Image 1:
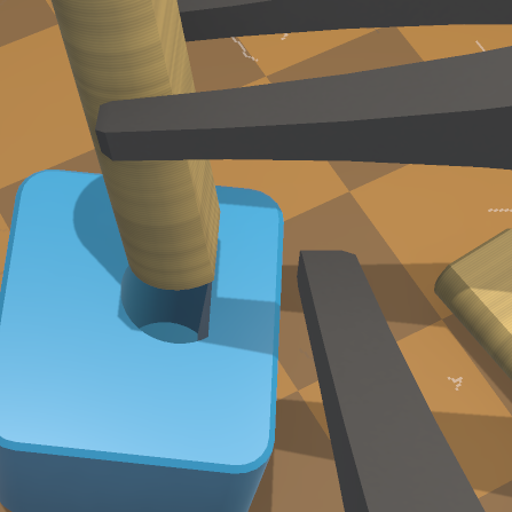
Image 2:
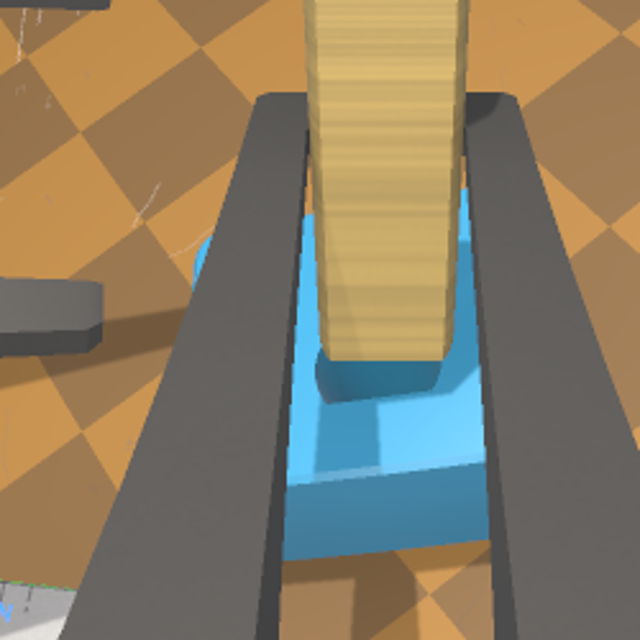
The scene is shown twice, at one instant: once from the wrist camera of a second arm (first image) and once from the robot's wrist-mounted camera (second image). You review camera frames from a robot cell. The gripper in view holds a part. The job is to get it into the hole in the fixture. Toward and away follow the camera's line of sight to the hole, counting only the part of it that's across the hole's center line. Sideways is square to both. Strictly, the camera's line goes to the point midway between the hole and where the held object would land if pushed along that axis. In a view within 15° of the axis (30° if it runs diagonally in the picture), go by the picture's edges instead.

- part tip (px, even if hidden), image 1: [185, 250]
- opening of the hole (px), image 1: [177, 291]
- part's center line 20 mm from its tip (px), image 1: [161, 151]
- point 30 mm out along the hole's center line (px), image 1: [194, 187]
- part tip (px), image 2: [386, 335]
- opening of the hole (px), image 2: [377, 363]
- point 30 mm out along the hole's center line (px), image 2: [316, 249]
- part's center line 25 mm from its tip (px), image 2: [386, 188]
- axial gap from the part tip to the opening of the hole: 7.8 mm
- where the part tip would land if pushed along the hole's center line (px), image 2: [399, 362]
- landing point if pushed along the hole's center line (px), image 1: [181, 274]

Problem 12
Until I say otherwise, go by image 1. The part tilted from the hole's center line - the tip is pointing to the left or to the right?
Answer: right

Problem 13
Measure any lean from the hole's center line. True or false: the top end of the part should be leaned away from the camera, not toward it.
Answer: False

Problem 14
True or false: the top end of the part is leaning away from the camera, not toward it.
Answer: True

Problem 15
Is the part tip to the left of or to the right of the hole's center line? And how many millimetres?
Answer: 0.1 mm right

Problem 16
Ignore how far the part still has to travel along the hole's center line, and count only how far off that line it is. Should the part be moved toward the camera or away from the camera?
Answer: toward the camera

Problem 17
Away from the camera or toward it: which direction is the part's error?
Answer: Away from the camera.
